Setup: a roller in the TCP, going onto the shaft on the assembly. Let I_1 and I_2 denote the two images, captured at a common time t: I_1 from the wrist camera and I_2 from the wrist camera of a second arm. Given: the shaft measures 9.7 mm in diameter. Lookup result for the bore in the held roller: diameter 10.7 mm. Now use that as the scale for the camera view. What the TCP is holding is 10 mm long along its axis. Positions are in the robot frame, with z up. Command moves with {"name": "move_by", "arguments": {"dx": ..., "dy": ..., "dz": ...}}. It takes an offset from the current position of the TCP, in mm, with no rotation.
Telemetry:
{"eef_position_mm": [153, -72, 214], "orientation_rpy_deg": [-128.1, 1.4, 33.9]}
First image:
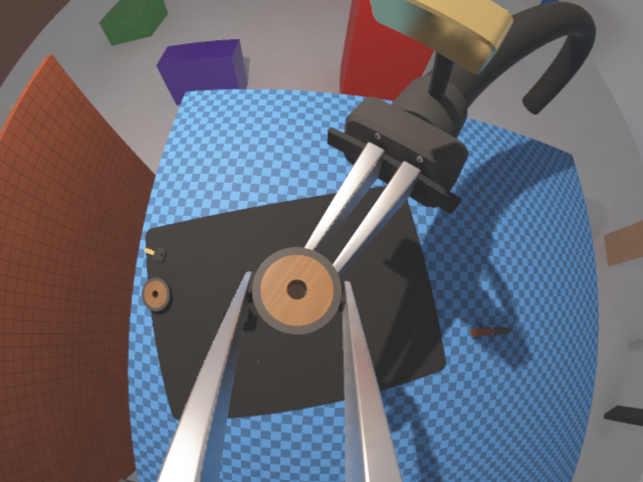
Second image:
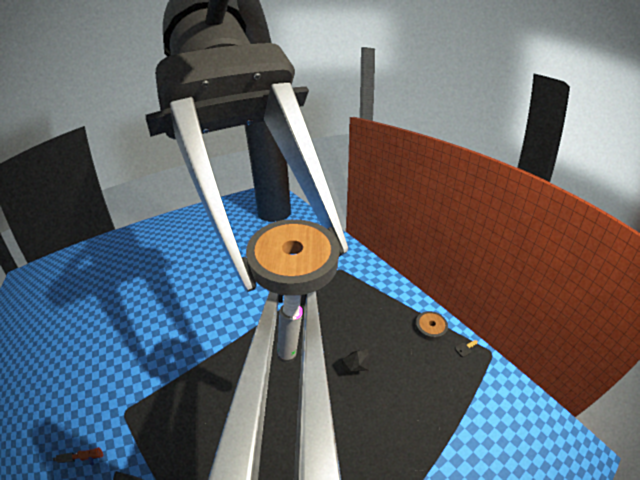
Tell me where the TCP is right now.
[153, -72, 214]
